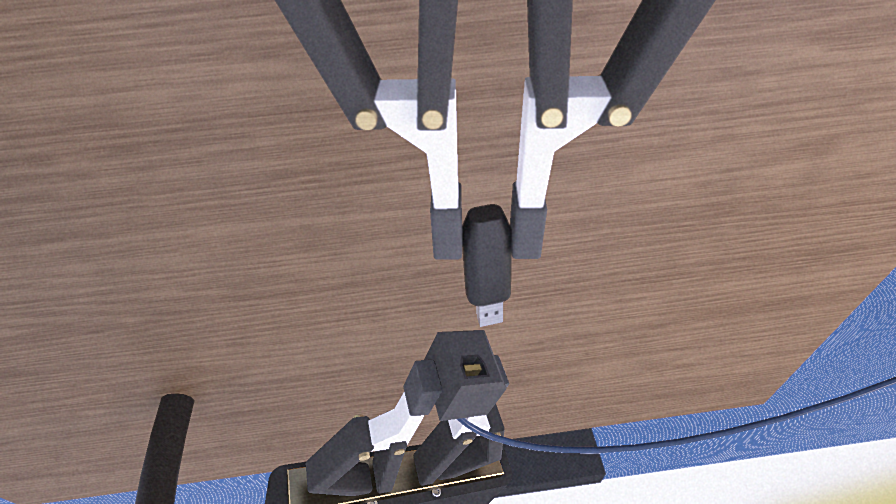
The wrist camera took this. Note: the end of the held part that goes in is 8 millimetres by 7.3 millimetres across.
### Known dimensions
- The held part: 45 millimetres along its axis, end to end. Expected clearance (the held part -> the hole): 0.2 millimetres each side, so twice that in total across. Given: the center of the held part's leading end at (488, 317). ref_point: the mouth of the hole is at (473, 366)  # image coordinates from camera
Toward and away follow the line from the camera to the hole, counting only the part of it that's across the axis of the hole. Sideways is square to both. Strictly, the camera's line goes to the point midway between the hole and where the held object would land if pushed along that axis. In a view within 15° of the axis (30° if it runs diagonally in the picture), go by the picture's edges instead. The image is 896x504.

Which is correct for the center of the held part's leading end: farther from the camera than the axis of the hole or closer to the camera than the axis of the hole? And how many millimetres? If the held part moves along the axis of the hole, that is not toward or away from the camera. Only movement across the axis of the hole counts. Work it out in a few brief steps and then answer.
Tip at (488, 317), hole at (473, 366)
Gap along the axis ≈ 21.0 mm
Pushed straight in, it lands at (468, 351)
Its miss has a component of 10.0 px farther from the camera
Scale that way ≈ 2.11 px/mm
Offset = 10.0 / 2.11 = 4.7 mm
So: 4.7 mm farther

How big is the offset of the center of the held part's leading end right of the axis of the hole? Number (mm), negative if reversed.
-4.4

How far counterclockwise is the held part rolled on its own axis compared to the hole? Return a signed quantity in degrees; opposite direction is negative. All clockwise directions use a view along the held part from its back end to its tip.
-4

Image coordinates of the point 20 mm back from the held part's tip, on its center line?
(487, 275)

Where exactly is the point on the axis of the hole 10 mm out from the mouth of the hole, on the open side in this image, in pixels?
(483, 350)

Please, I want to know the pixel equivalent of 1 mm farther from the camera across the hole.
2.2

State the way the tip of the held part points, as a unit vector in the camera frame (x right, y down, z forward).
[0.07, 0.75, 0.66]

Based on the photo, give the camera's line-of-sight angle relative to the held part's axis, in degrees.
41

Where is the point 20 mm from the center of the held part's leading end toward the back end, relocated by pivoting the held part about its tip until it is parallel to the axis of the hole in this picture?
(511, 278)
